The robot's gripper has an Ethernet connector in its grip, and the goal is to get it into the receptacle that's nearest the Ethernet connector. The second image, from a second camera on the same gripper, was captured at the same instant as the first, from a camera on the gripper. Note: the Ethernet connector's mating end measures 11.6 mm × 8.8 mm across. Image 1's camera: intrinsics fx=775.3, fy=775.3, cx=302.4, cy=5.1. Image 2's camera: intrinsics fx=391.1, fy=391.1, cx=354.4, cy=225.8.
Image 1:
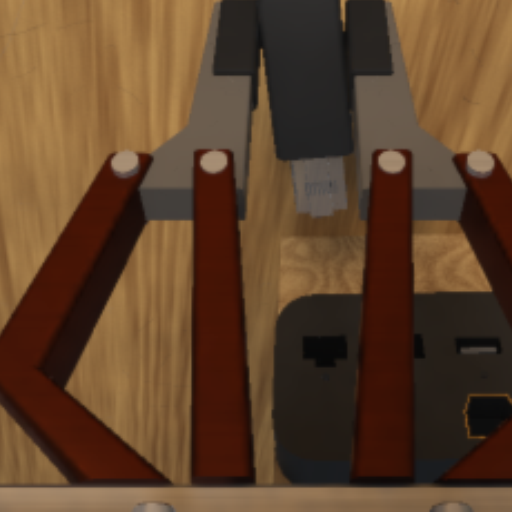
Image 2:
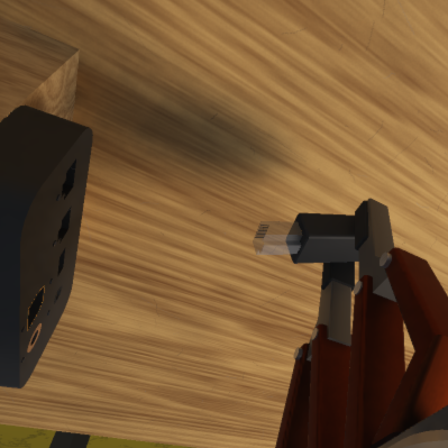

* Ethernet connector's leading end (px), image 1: (322, 203)
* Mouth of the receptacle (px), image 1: (325, 347)
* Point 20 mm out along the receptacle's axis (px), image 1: (324, 303)
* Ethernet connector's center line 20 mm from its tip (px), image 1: (313, 125)
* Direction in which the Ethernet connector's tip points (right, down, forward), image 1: [0.10, 0.95, 0.29]
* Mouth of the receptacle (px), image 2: (70, 179)
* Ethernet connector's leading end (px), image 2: (258, 238)
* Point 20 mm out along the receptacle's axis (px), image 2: (140, 200)
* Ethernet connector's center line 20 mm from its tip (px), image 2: (307, 238)
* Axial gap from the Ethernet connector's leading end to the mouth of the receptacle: 60 mm
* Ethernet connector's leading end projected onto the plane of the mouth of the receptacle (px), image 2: (68, 182)
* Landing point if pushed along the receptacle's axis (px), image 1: (325, 351)

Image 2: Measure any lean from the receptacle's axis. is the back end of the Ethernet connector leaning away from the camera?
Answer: yes

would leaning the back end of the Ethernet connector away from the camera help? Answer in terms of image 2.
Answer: no

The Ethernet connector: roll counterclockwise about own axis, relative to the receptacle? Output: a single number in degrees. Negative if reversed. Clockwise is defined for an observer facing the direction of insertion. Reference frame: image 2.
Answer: 0

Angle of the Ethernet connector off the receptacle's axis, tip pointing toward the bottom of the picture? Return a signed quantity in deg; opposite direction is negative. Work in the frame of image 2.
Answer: 16

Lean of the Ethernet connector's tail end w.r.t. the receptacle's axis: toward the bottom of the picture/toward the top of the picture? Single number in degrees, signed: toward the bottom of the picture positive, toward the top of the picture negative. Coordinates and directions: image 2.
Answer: -16

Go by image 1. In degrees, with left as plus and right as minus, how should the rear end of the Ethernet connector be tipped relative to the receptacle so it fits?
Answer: -5°

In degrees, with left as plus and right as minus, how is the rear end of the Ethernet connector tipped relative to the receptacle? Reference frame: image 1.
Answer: +5°
